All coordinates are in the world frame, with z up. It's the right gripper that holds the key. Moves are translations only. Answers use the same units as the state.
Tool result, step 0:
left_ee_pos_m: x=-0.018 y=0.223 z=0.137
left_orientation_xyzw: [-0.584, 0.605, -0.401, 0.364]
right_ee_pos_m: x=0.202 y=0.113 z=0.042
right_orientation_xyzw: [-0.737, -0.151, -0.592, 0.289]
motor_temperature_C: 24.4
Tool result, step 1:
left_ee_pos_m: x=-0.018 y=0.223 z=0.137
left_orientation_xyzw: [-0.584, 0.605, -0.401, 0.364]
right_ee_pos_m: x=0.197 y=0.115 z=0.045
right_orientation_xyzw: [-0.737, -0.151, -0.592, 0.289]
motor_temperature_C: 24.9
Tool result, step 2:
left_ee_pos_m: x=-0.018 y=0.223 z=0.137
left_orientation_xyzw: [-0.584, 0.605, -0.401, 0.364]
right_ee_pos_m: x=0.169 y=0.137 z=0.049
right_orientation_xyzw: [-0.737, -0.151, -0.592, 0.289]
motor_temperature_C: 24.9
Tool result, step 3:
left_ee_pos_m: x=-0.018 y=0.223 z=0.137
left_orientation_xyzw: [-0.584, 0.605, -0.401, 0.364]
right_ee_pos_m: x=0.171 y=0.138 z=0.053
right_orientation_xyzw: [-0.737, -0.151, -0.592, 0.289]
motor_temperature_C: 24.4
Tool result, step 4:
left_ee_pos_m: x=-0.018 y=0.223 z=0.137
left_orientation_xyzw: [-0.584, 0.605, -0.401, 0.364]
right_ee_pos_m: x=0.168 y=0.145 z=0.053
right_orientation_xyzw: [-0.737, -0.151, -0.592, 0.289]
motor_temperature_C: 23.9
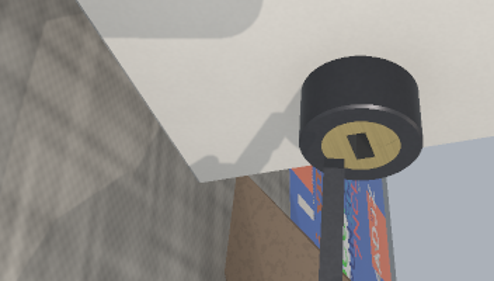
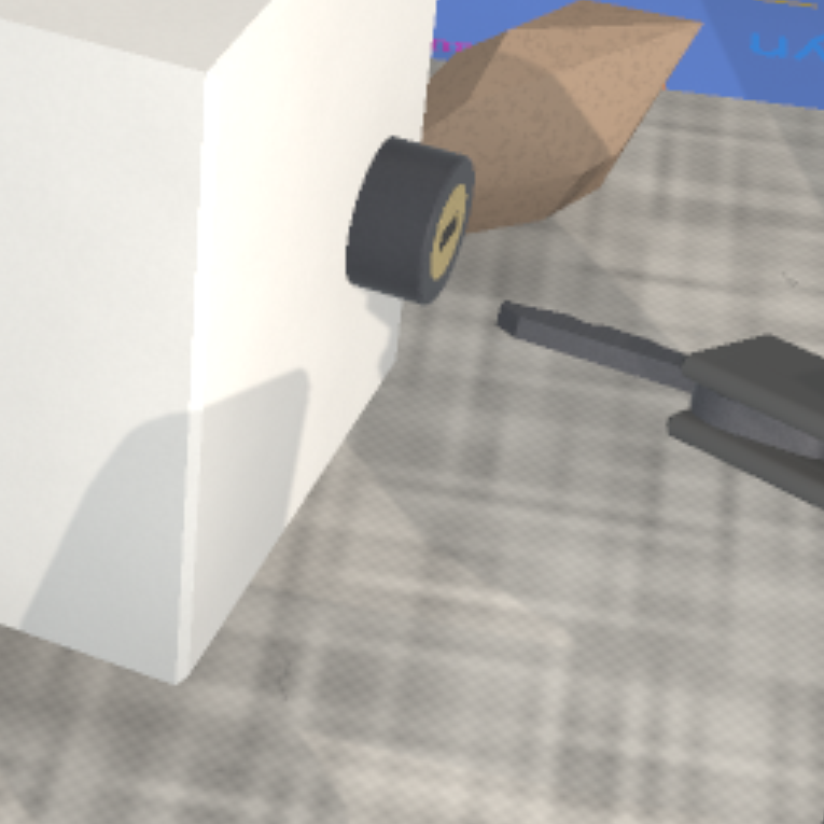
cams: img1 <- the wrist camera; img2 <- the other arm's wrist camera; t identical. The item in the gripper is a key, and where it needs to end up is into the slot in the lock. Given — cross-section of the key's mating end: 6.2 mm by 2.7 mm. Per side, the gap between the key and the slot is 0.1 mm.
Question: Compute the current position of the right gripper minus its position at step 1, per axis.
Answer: x=-0.029 y=0.030 z=0.008
